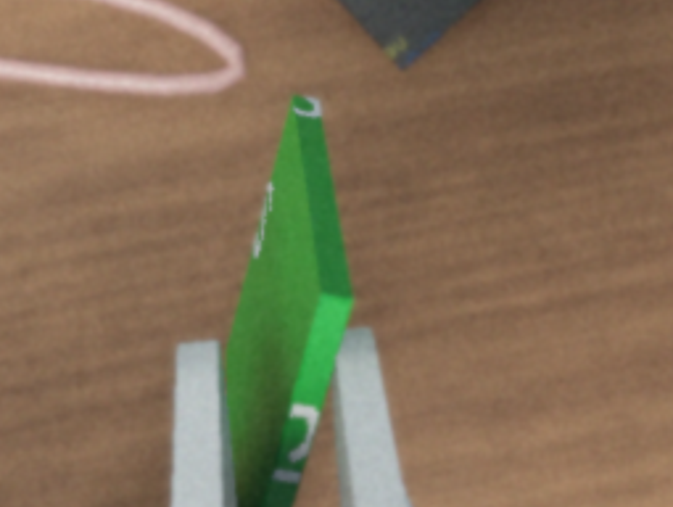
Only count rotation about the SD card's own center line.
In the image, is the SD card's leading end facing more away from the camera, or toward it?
away
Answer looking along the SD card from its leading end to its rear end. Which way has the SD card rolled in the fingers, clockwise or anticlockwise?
anticlockwise
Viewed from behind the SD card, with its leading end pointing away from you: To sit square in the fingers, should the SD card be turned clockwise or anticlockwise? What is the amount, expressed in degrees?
anticlockwise, 17°
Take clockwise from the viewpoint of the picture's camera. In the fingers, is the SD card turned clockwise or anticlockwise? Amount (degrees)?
clockwise, 17°
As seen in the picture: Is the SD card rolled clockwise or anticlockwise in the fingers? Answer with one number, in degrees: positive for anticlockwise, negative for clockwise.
-17
